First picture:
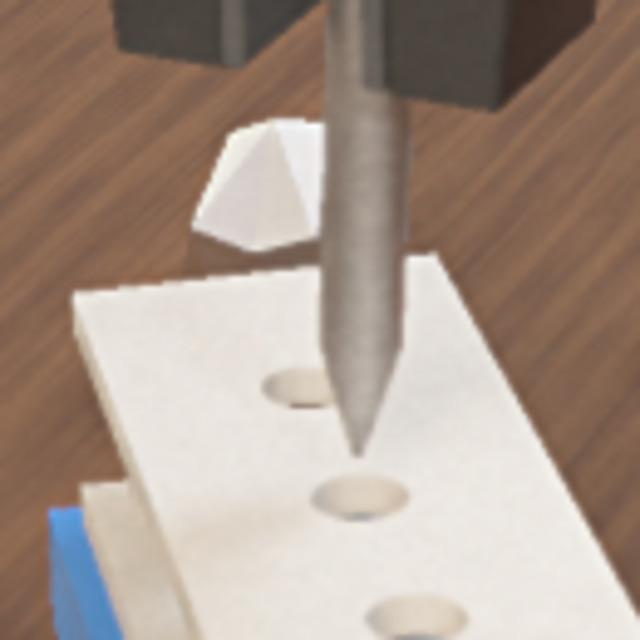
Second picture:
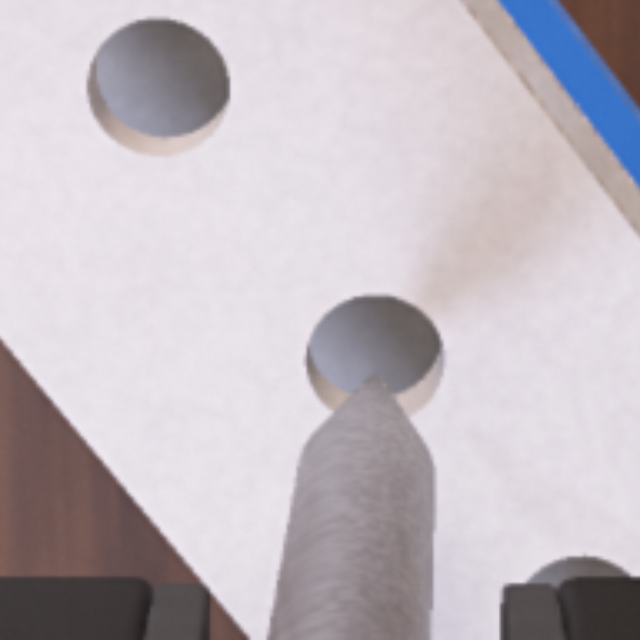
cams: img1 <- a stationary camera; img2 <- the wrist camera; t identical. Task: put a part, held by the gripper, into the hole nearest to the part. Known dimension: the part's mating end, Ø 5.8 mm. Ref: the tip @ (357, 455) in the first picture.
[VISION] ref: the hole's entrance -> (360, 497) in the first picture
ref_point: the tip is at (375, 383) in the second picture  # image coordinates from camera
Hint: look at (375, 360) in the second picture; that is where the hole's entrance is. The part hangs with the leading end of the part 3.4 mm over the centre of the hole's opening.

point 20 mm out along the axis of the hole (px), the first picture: (353, 231)
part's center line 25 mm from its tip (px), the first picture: (367, 121)
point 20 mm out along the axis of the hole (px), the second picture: (379, 588)
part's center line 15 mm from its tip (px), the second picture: (358, 556)
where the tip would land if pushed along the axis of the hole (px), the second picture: (374, 352)
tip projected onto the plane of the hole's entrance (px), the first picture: (358, 500)

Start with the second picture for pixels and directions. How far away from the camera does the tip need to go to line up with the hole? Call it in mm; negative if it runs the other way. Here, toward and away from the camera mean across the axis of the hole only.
0.4

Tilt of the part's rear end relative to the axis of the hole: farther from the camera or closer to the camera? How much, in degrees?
0.0°

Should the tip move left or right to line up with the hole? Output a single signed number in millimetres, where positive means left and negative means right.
0.0

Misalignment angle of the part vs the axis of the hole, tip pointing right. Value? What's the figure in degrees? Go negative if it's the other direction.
3.0

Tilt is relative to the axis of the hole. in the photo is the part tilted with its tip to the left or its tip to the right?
right

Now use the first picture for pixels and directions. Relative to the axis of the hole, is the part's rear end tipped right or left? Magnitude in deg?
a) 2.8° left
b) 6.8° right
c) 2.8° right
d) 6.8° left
c

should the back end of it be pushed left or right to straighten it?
left
